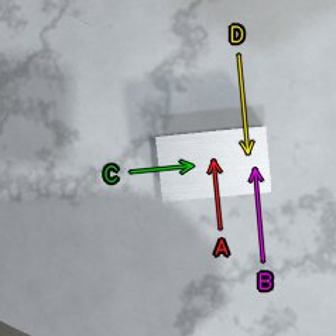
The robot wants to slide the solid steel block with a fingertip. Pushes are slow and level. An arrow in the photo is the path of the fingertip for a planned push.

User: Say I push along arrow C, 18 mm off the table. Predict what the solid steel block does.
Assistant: It slides along with almost no turn.
